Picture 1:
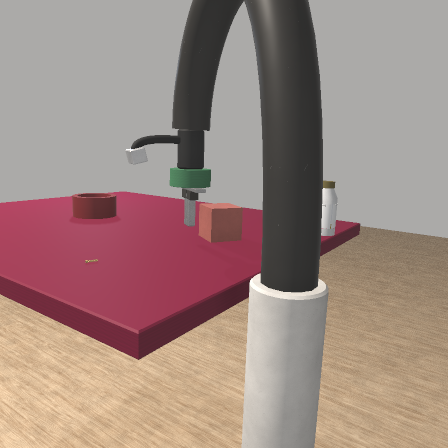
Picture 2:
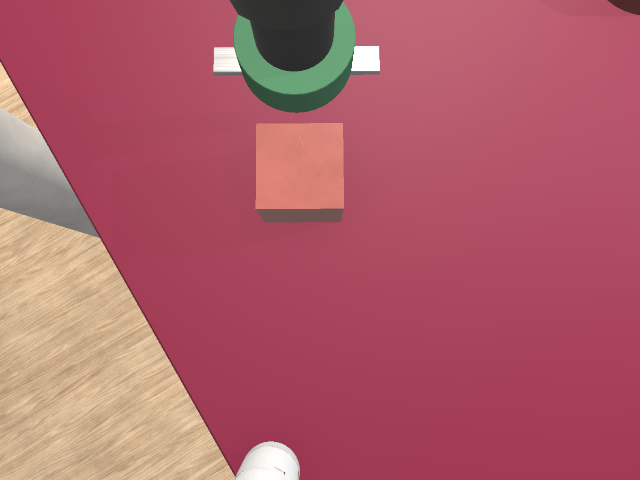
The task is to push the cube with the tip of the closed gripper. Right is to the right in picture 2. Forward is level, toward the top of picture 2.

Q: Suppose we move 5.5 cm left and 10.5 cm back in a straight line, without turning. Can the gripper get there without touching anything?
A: No
